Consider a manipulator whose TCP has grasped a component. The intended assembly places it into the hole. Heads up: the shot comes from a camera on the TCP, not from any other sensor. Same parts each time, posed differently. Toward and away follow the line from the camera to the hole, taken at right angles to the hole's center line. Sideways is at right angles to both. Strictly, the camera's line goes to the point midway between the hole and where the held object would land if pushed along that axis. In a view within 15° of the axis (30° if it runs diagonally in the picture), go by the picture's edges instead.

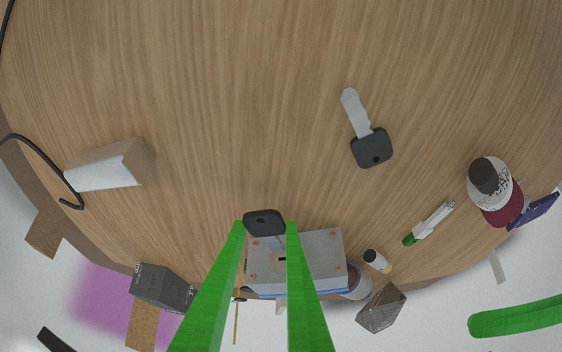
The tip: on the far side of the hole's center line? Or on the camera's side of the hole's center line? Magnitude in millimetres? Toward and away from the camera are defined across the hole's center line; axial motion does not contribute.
0.0 mm
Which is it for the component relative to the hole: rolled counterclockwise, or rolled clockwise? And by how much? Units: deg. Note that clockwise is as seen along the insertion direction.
0.0 degrees
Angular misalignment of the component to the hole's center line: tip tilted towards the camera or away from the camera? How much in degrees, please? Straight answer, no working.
0.0 degrees
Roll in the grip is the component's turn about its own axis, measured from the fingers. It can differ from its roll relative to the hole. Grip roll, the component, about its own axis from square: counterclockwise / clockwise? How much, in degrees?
Clockwise, 0.2 degrees
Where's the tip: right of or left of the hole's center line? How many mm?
Right, 0.1 mm
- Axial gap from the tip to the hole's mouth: 9.3 mm

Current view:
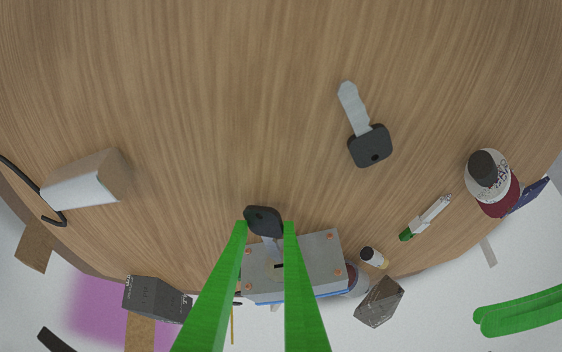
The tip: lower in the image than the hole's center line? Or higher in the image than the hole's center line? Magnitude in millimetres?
Higher, 1.6 mm
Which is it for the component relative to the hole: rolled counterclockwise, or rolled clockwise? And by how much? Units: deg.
Clockwise, 22.2 degrees
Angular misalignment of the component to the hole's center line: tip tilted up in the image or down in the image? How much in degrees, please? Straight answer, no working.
Down, 13.6 degrees
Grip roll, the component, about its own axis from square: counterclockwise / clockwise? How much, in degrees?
Clockwise, 20.2 degrees
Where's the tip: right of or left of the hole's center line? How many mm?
Left, 0.1 mm
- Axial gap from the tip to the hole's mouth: 5.3 mm

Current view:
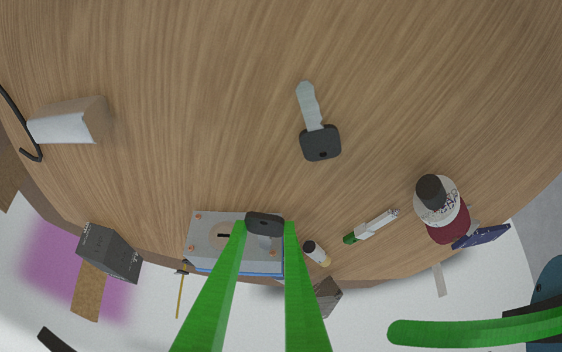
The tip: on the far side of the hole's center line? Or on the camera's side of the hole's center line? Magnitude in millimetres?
Camera's side, 20.0 mm
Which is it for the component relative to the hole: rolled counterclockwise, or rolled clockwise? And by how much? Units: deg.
Clockwise, 8.4 degrees
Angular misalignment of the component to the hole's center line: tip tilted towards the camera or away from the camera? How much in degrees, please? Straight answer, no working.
Away, 2.6 degrees
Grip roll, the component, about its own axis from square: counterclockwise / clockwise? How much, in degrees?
Clockwise, 8.4 degrees
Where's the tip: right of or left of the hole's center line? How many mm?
Right, 24.1 mm
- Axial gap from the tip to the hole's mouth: 0.8 mm

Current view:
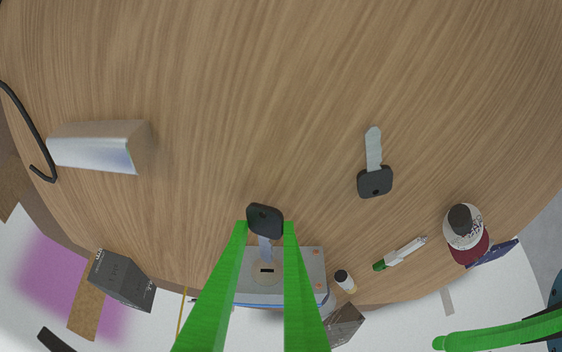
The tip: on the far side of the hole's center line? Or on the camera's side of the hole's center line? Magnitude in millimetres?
Camera's side, 0.2 mm
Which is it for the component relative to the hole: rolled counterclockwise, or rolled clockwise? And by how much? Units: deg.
Clockwise, 22.6 degrees
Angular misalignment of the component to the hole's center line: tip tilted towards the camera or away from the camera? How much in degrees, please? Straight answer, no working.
Towards, 10.8 degrees
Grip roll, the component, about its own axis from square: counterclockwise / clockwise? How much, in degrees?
Clockwise, 22.7 degrees
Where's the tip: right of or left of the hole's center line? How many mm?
Right, 1.4 mm
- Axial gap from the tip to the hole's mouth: 14.2 mm

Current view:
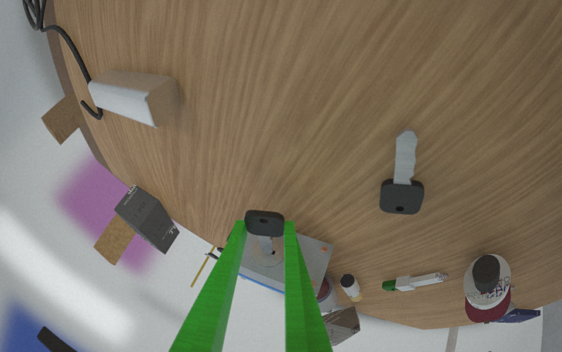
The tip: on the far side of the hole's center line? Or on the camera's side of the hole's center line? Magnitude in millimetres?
Camera's side, 2.1 mm
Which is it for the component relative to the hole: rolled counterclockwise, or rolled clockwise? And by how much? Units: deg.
Counterclockwise, 15.8 degrees
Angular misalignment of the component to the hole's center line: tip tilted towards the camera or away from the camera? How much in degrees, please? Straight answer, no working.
Towards, 2.6 degrees
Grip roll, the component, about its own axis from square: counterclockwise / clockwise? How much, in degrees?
Clockwise, 5.9 degrees
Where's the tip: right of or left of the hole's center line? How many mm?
Left, 0.4 mm
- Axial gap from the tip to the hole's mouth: 3.1 mm
